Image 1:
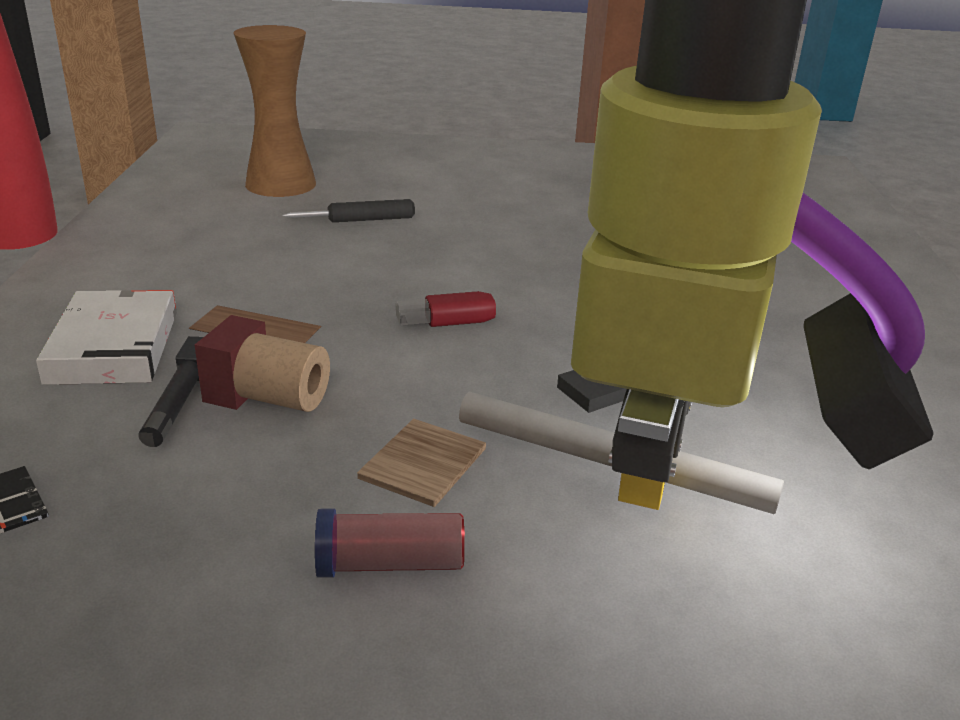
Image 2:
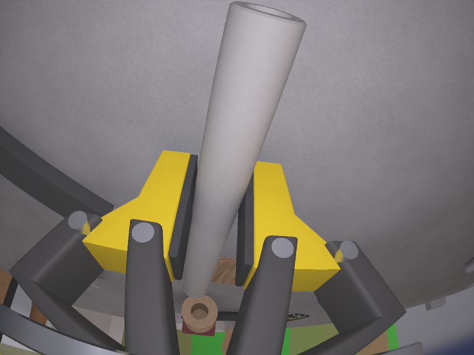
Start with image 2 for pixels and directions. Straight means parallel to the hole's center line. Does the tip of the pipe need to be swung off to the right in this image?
Yes.

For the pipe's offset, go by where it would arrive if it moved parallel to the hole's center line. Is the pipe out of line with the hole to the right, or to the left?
left

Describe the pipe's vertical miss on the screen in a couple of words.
Too far down

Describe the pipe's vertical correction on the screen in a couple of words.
Move it up

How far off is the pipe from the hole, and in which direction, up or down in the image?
1.1 mm down
